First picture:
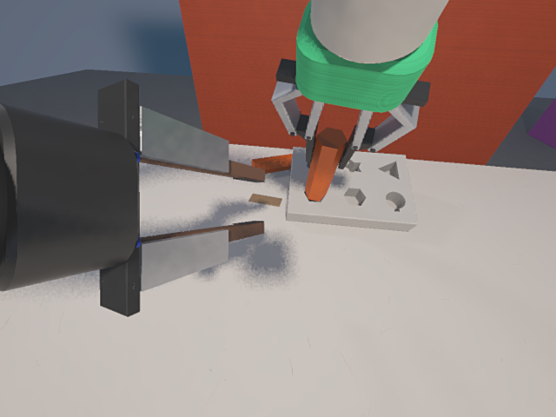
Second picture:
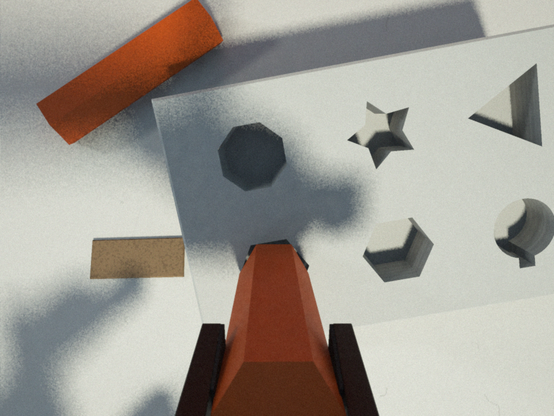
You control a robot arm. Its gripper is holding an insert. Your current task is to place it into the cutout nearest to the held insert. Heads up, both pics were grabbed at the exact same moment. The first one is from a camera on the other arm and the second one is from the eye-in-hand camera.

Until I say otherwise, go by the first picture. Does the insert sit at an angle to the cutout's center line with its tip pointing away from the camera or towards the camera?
Towards

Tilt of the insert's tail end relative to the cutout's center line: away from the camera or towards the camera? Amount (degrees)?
Away, 1.6°

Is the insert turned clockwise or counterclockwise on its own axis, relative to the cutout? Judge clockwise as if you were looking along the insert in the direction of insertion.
Clockwise

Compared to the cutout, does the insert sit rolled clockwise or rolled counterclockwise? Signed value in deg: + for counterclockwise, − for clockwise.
-10.2

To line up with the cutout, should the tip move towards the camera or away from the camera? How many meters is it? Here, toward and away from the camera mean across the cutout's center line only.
Towards, 0.0001 m

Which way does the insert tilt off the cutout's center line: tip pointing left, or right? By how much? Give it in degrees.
Left, 0.9°

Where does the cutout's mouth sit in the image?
(315, 193)

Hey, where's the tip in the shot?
(315, 192)

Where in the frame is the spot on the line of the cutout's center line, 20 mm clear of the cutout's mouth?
(317, 185)

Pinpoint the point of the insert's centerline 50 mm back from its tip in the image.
(321, 171)

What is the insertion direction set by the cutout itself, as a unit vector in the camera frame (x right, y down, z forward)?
[0.01, 0.44, 0.90]

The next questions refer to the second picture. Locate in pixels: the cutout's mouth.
(274, 271)

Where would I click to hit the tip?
(273, 273)

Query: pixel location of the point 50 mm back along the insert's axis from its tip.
(275, 318)

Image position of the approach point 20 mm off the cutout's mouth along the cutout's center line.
(273, 287)

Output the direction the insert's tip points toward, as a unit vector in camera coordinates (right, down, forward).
[-0.02, -0.17, 0.99]

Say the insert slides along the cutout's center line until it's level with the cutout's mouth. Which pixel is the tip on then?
(274, 271)

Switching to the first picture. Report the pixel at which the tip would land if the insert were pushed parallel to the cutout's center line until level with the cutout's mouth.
(315, 193)
